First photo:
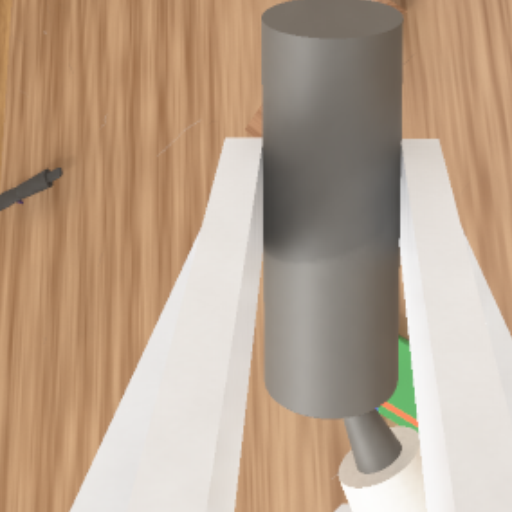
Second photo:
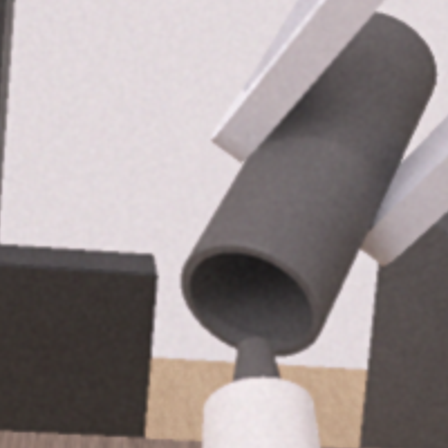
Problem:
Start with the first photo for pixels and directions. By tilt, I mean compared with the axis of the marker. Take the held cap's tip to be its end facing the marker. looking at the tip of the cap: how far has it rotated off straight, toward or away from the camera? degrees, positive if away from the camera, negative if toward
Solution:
+10.1°
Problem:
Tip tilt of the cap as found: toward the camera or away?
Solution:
As found, the tip is tilted 10.1° away from the camera.
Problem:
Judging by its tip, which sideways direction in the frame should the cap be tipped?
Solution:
Right
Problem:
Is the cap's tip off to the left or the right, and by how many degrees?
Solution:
The left, 22.7°
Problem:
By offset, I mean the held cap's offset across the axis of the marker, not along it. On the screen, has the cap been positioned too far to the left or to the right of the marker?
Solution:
It has been positioned too far to the left.
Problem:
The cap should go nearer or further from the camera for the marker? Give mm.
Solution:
Further, 1.0 mm.
